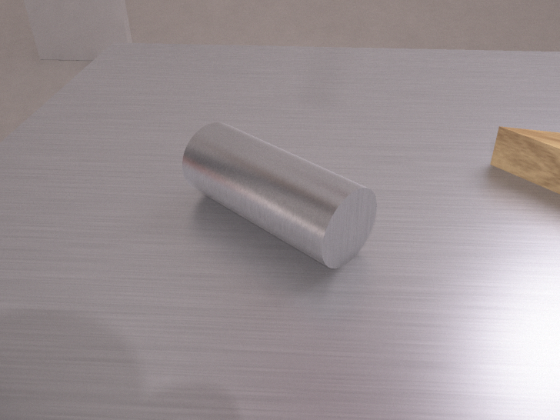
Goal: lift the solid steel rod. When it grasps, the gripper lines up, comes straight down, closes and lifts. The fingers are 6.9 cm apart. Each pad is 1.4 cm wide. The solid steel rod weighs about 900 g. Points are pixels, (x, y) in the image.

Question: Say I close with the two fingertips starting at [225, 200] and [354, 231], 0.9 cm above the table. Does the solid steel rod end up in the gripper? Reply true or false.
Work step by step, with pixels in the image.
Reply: Way in: a finger hits the solid steel rod at [355, 185].
Answer: false
